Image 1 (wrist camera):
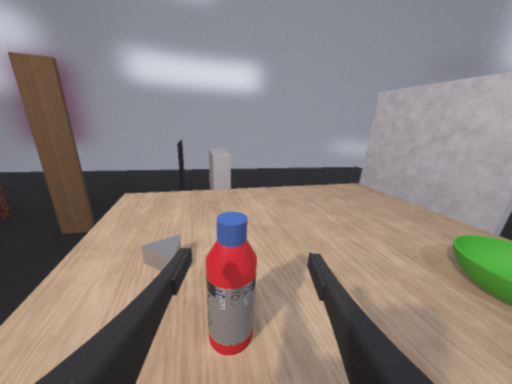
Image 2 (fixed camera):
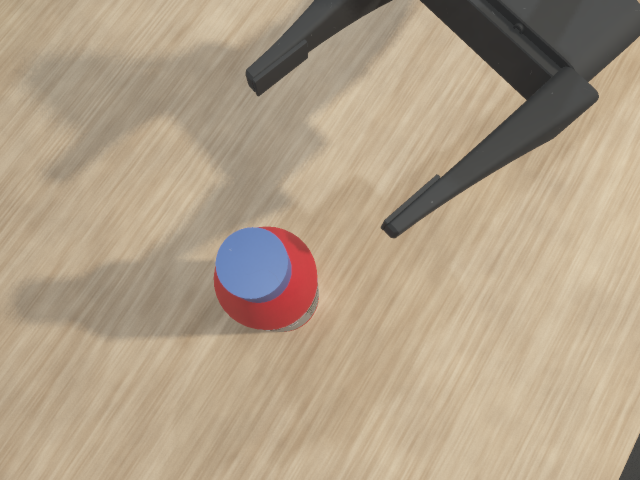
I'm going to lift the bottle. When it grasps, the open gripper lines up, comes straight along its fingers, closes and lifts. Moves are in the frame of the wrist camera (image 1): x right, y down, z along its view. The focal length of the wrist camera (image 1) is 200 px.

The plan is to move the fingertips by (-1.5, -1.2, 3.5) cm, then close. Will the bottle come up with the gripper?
No

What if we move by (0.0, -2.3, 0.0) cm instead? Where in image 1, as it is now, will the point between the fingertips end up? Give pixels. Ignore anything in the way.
(250, 223)

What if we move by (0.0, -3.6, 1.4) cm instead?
(250, 202)
